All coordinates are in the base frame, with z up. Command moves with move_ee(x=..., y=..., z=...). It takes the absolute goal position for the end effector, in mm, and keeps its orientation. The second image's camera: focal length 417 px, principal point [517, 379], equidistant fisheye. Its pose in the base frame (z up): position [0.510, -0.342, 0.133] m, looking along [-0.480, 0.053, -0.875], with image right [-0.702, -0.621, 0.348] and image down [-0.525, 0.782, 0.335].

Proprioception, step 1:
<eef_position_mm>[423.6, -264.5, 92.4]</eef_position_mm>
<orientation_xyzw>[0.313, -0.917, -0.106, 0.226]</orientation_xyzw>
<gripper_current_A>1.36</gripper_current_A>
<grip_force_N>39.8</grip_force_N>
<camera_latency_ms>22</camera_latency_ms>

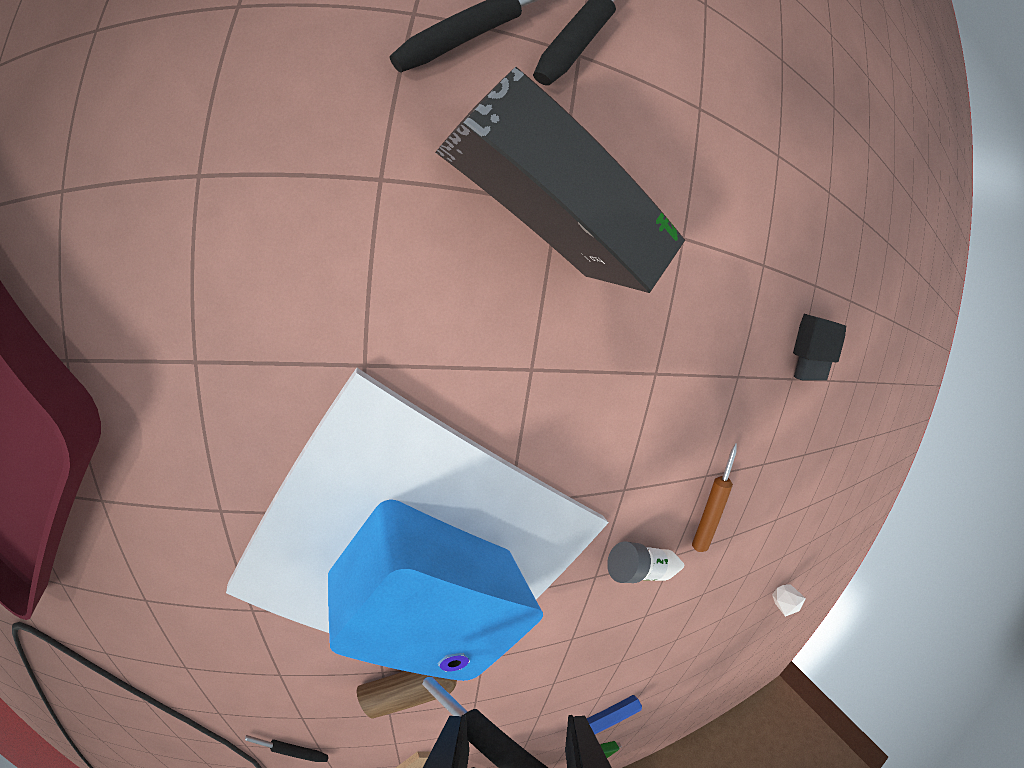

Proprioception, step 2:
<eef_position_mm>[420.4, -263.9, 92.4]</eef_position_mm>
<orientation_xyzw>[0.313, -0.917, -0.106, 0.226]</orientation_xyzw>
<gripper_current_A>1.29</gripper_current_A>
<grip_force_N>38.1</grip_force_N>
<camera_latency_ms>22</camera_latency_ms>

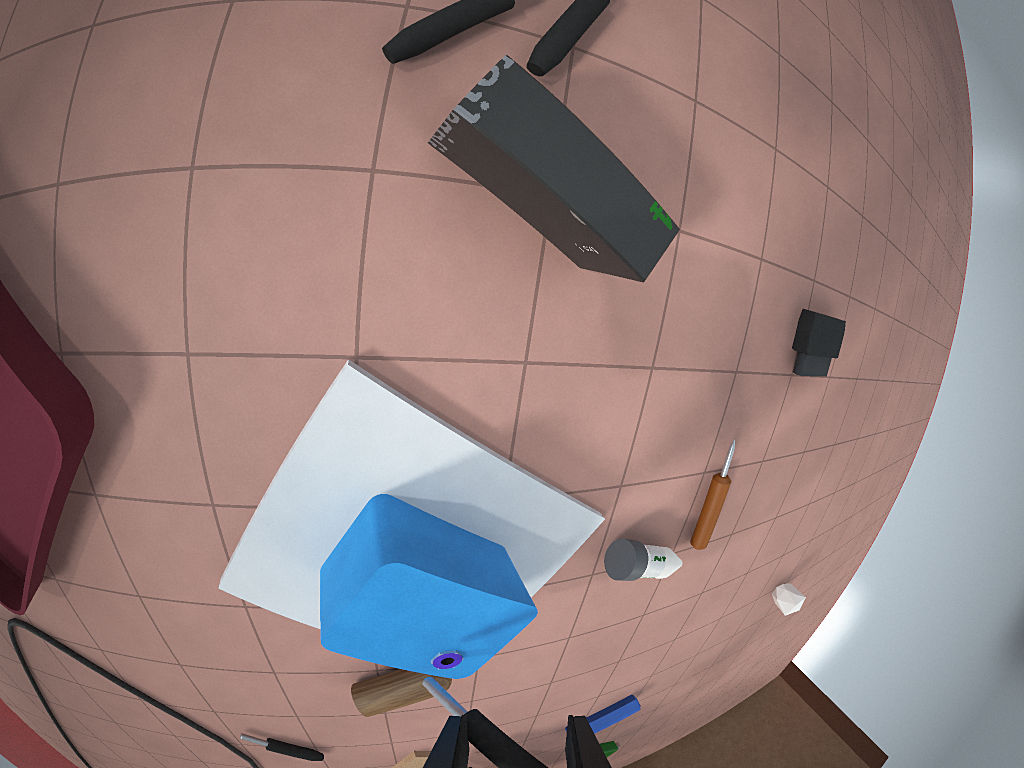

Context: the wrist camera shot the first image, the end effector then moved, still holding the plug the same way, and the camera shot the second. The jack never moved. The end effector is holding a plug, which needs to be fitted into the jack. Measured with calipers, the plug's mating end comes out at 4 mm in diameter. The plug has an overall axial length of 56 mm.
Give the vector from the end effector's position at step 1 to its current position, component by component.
[-3.2, 0.6, 0.0]

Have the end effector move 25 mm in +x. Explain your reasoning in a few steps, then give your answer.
Now at [420.4, -263.9, 92.4]
Move by [25.0, 0.0, 0.0]
x: 420.4 + 25.0 = 445.4
y: -263.9 + 0.0 = -263.9
z: 92.4 + 0.0 = 92.4
=> move_ee(x=445.4, y=-263.9, z=92.4)

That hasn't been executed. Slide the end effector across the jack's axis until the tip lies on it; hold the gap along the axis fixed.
move_ee(x=410.9, y=-265.2, z=92.4)
